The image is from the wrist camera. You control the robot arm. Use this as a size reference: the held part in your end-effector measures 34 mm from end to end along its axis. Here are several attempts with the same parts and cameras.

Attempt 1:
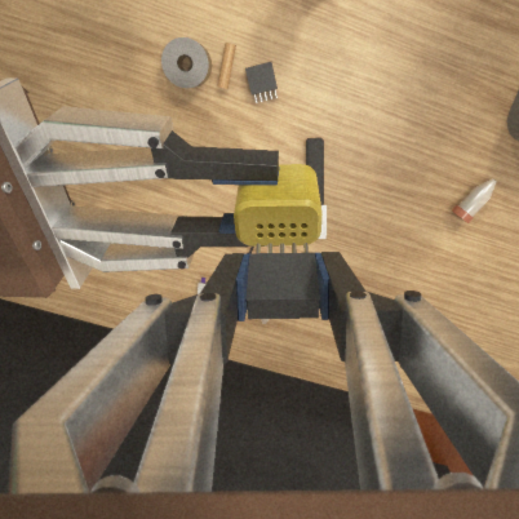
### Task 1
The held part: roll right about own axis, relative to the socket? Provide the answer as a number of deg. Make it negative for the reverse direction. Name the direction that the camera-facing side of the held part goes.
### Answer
0
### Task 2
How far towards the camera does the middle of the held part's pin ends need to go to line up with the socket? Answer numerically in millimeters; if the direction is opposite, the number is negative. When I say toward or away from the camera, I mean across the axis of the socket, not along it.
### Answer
0
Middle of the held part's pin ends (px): (282, 249)
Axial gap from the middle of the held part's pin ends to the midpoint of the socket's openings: 13 mm

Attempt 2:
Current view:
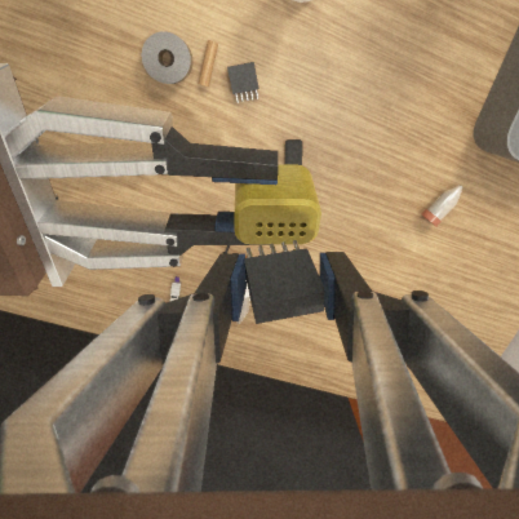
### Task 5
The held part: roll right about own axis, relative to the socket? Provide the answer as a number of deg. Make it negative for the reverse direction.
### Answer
-4
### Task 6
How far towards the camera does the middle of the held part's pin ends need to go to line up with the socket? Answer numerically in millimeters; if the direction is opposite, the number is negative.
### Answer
-2
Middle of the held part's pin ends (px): (271, 249)
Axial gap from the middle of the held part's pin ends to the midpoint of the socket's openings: 15 mm

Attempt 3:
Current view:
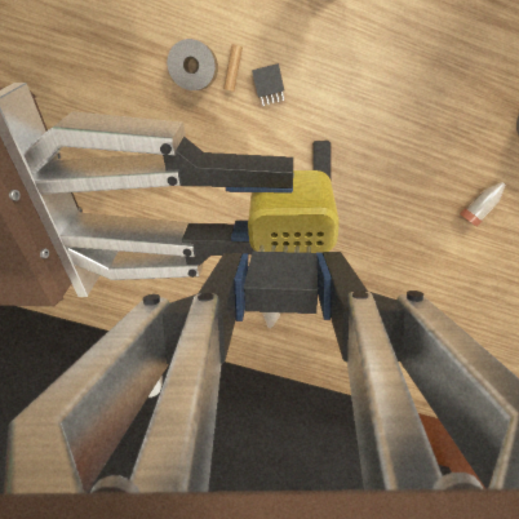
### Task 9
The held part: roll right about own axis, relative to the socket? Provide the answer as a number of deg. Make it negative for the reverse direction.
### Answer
0
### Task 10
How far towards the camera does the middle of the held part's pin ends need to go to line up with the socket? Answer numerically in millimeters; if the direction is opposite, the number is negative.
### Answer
1
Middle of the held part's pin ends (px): (285, 252)
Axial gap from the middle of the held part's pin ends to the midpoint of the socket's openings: 7 mm

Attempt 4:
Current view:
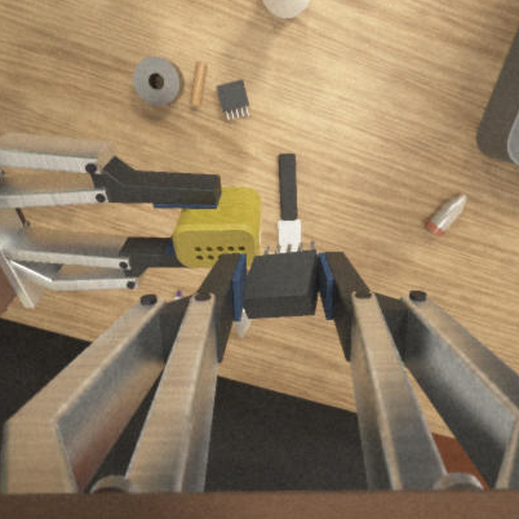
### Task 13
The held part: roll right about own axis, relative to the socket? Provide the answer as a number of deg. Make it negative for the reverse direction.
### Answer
-16
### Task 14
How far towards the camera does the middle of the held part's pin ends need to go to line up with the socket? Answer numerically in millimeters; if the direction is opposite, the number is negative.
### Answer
-13
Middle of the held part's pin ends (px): (291, 250)
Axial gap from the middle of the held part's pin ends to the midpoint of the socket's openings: 10 mm

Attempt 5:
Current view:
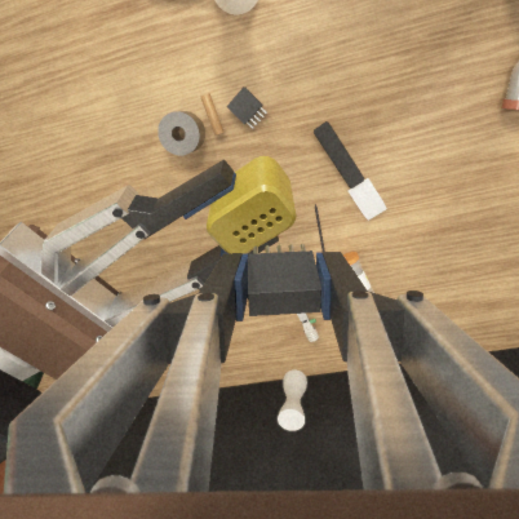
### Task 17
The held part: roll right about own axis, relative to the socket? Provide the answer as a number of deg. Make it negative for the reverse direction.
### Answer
33
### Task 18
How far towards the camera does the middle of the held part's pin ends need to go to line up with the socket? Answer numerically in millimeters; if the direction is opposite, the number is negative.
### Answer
5
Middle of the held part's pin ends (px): (279, 251)
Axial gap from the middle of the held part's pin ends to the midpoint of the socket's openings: 14 mm

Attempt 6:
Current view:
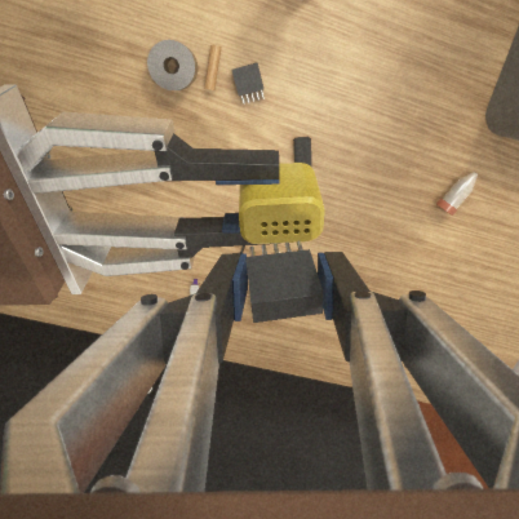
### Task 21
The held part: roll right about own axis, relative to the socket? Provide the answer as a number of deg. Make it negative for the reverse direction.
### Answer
-1
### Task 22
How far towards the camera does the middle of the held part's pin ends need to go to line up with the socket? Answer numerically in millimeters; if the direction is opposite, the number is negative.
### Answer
-3
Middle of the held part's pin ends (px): (275, 249)
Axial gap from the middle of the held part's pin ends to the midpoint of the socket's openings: 18 mm

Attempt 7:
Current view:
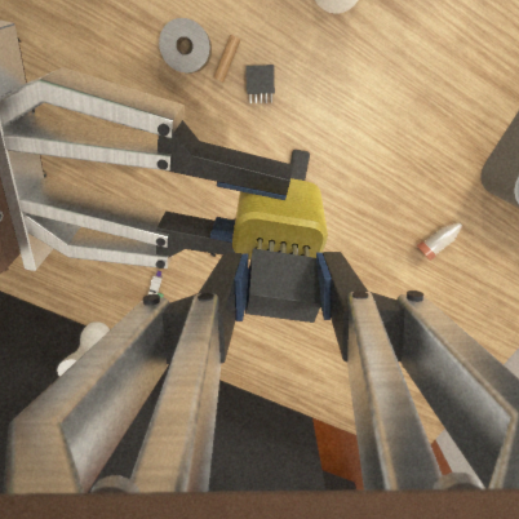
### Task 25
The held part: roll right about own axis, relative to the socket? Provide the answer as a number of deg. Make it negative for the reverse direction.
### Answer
0
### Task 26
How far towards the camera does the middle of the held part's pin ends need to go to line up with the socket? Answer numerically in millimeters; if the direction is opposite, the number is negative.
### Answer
0
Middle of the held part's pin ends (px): (282, 249)
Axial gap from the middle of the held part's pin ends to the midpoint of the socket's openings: 0 mm
